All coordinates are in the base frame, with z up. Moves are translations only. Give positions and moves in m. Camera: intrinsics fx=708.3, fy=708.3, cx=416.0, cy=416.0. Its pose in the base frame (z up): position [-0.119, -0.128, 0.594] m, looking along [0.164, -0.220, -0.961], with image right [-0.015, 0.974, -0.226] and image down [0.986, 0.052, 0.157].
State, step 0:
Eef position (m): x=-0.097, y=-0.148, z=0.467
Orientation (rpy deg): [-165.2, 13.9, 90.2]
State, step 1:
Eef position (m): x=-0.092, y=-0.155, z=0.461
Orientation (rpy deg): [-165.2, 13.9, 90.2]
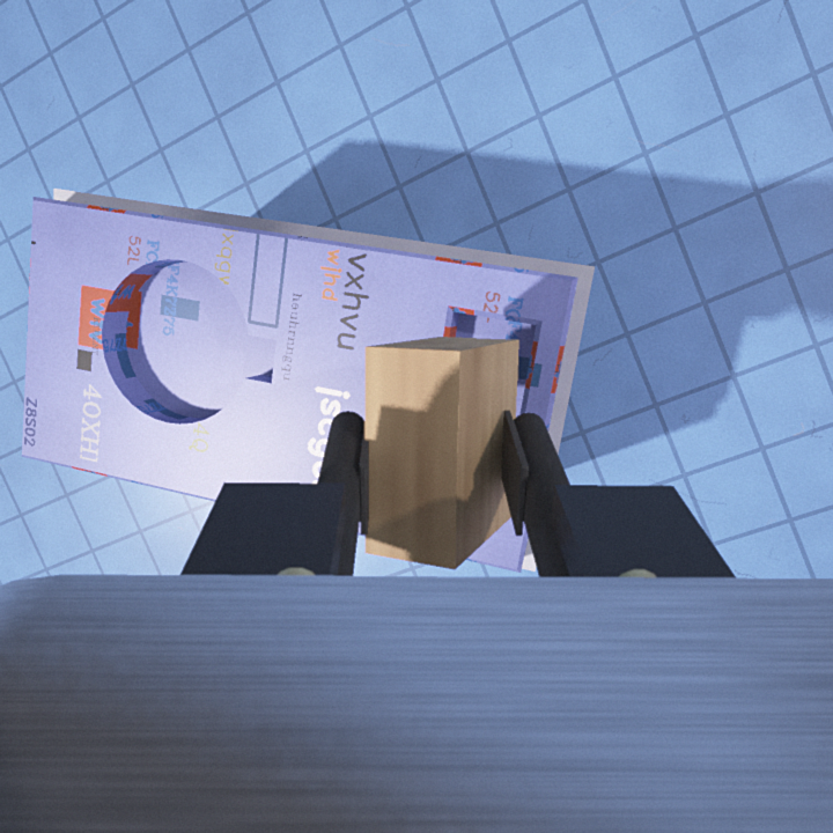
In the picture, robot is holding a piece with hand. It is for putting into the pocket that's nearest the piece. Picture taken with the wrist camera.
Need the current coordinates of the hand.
x=-0.092, y=-0.155, z=0.461
